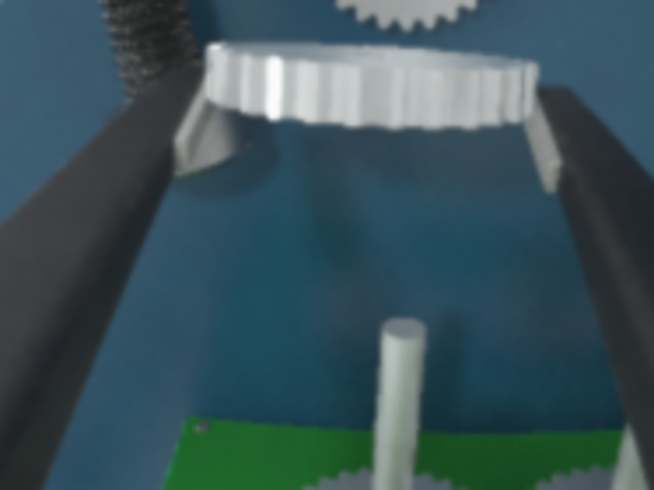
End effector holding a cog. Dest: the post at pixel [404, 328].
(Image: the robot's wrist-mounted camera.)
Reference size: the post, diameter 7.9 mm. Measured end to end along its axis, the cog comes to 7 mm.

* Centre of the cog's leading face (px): [370, 103]
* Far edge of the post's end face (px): [404, 317]
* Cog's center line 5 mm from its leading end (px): [371, 69]
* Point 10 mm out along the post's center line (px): [407, 281]
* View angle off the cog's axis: 83.3°
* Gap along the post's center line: 48 mm
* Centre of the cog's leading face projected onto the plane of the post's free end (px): [356, 375]

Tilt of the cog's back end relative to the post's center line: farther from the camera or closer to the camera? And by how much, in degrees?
9.4° farther

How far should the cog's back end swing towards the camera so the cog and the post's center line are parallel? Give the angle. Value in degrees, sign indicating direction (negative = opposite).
+9.4

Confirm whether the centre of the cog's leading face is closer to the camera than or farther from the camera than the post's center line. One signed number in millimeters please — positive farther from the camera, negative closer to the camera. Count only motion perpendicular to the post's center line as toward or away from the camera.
-17

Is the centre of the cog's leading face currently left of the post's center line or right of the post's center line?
Left

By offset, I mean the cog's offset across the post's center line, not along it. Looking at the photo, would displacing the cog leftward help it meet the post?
No
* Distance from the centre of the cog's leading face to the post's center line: 18 mm
